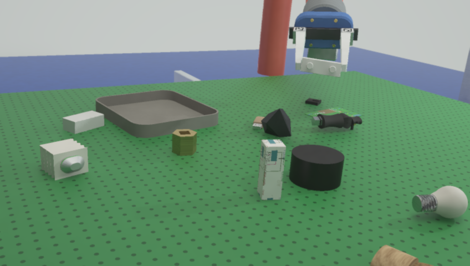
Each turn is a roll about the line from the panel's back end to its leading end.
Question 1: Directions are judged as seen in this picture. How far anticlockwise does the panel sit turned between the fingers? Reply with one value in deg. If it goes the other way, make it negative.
-7
